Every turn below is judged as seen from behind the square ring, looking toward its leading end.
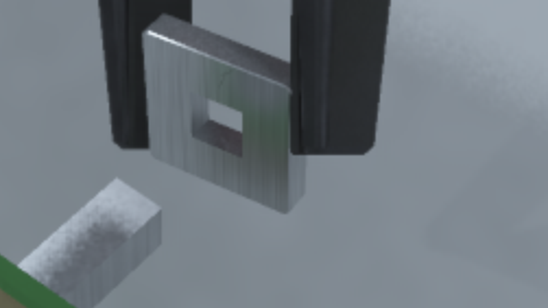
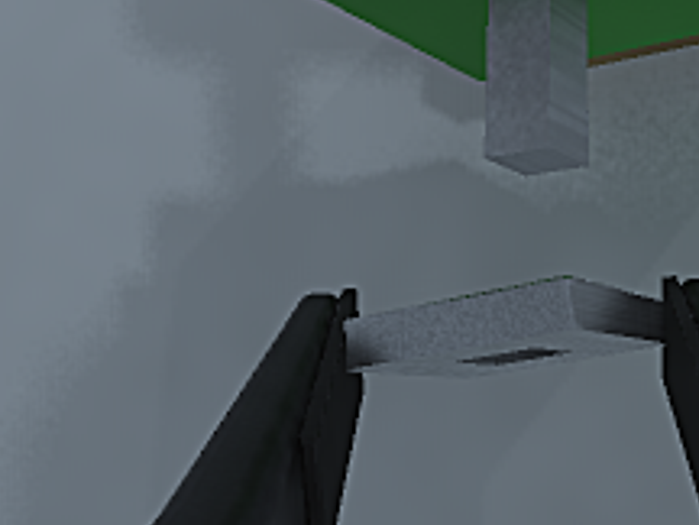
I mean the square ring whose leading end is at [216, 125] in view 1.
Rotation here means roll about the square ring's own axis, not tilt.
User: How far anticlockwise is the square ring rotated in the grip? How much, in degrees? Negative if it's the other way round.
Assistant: 27
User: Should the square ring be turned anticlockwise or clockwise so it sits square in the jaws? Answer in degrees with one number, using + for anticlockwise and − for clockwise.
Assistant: -27
